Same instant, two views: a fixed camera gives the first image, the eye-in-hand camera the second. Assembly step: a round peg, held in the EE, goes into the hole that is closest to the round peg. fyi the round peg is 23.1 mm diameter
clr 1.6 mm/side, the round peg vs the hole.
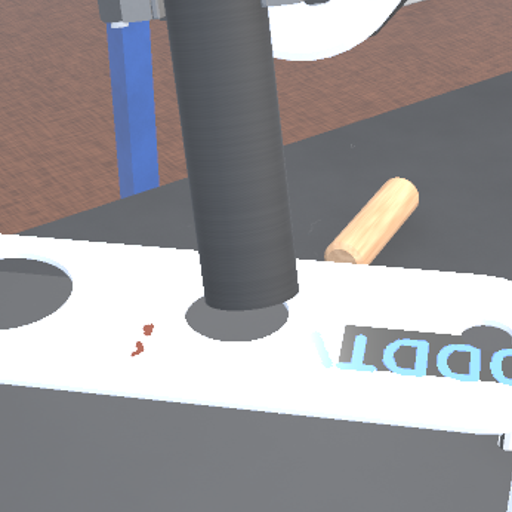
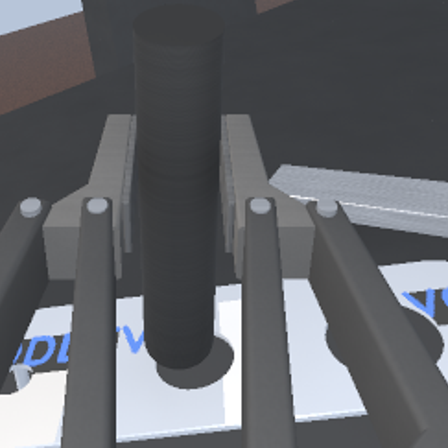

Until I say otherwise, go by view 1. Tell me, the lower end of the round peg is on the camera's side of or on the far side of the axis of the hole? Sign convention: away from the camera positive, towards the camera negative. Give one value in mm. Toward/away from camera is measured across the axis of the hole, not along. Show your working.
View 1: tip at [252, 295], hole at [236, 311]
View 2: tip at [178, 336], hole at [194, 357]
Let g be the gap along the axis, d the offset away from view 1's camera, and s the offset to the right in view 1
s ≈ 3.8 mm
In view 1 it looks 3.9 mm out along the axis: 0.83 g + 0.56 d = 3.9
In view 2 it looks 7.0 mm out along the axis: 0.77 g - 0.64 d - 0.04 s = 7.0
Solving: g = 6.8 mm, d = -3.0 mm
Final answer: -3.0

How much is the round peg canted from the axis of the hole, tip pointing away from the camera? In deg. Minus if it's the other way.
-16

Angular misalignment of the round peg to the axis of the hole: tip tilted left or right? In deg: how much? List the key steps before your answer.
Tip at [252, 295]
50 mm back along its center line: [226, 88]
If it were straight, that would be at [249, 104]
The difference has a component of 23.6 px left
At about 4.44 px/mm, that's 23.6 / 4.44 = 5.3 mm
Its rear end leans asin(5.3 / 50) = 6° that way, so its tip points right
Final answer: Right, 6°

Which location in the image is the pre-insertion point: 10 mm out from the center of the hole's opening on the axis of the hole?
[236, 277]

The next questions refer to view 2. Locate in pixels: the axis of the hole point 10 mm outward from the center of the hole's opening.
[190, 331]

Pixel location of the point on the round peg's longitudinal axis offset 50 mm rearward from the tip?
[178, 222]

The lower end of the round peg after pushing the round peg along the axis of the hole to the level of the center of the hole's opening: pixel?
[181, 354]

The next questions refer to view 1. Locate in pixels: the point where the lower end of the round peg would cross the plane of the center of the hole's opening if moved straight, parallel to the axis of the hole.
[252, 318]

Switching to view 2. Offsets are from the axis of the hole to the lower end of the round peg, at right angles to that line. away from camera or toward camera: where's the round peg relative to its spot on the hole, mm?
away from camera, 2.8 mm

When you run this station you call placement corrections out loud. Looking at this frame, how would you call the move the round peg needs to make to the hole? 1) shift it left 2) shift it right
2

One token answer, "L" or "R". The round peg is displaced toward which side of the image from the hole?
L
